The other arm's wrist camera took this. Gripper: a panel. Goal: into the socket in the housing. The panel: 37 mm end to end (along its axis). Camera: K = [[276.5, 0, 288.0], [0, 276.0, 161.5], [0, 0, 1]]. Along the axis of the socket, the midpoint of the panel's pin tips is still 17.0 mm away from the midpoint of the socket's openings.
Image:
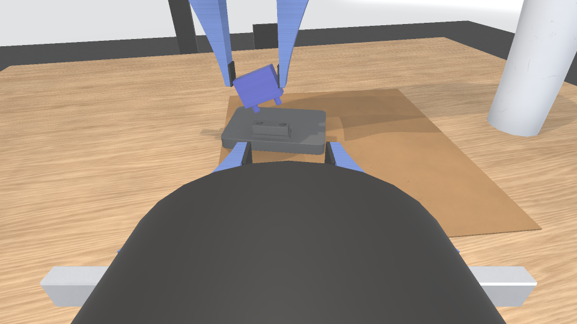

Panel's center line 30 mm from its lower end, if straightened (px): [266, 78]
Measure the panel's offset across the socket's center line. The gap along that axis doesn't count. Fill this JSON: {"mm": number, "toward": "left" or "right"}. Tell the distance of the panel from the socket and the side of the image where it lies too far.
{"mm": 2.1, "toward": "left"}
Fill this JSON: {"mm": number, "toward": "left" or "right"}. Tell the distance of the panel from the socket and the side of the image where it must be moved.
{"mm": 2.1, "toward": "right"}
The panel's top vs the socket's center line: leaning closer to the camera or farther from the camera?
Farther
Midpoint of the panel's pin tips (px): [268, 108]
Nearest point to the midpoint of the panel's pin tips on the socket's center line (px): [270, 108]
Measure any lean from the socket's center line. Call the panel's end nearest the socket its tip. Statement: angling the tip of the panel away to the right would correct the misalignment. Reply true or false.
false
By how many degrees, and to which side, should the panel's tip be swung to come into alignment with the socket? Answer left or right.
21 degrees, left
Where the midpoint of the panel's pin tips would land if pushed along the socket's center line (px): [268, 122]
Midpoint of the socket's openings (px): [271, 123]
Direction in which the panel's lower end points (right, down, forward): [0.38, 0.81, 0.45]
